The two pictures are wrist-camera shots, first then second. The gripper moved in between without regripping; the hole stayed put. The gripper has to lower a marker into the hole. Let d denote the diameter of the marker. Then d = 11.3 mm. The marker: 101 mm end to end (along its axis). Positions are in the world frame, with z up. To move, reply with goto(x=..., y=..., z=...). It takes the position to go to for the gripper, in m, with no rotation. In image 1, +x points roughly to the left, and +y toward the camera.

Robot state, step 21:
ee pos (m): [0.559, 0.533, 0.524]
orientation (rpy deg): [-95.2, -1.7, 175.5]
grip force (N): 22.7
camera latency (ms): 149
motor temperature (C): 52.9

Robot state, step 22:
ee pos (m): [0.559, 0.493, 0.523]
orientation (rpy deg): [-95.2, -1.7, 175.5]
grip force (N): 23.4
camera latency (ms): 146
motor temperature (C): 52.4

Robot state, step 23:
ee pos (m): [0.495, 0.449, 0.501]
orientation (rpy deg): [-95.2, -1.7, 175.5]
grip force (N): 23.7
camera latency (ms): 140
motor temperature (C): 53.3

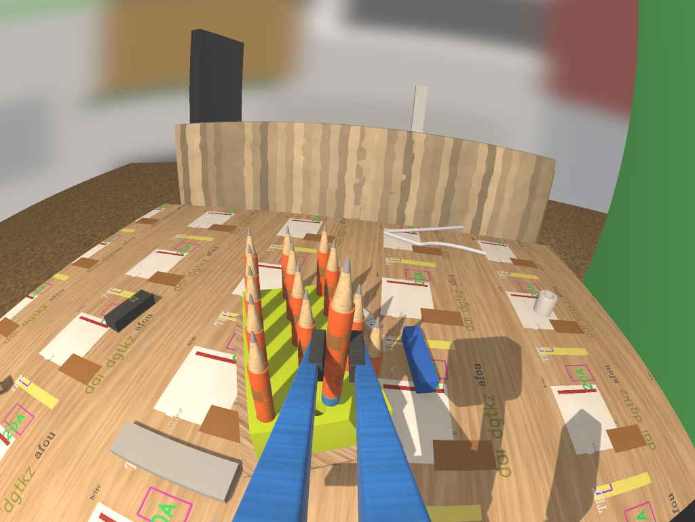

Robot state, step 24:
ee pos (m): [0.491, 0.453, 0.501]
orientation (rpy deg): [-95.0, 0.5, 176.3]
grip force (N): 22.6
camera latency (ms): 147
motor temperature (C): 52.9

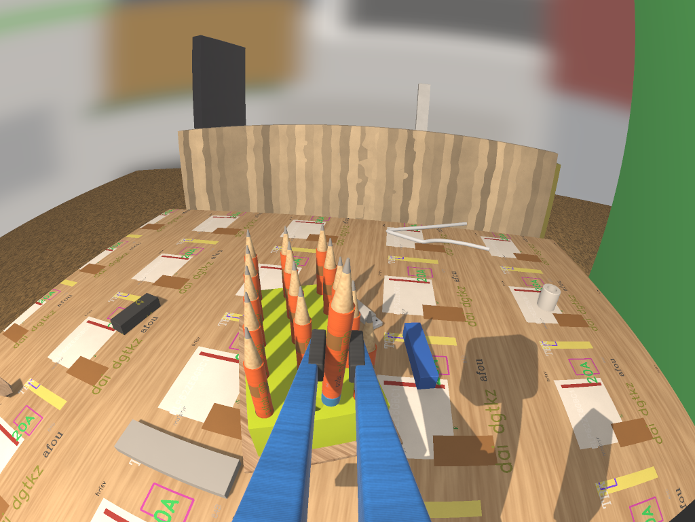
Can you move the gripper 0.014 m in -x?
goto(x=0.477, y=0.453, z=0.501)
